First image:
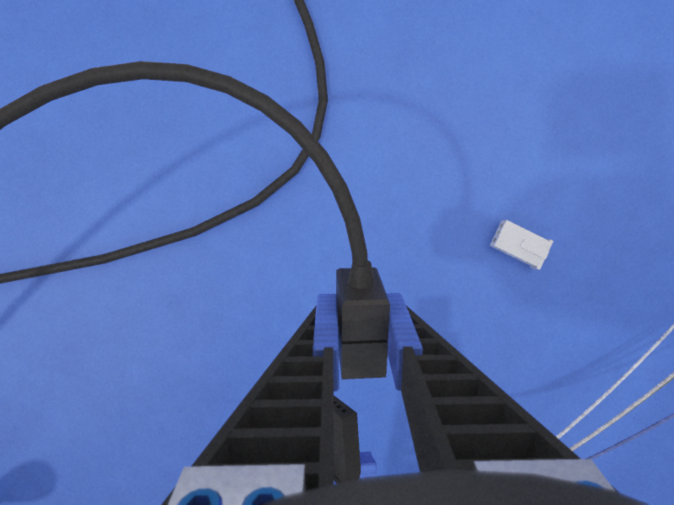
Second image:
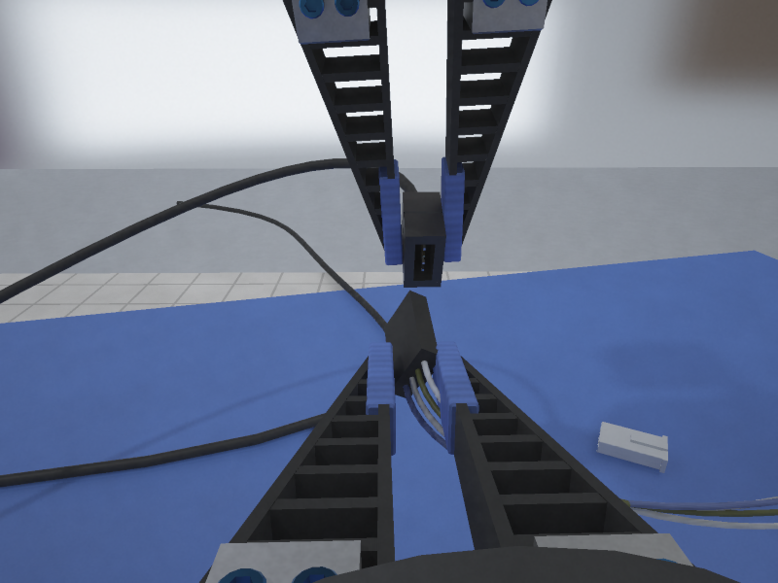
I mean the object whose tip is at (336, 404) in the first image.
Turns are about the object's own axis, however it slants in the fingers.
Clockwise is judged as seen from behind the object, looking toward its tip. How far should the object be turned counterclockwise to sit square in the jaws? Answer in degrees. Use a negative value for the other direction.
29
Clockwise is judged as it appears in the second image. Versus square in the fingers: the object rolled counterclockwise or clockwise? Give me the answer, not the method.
clockwise
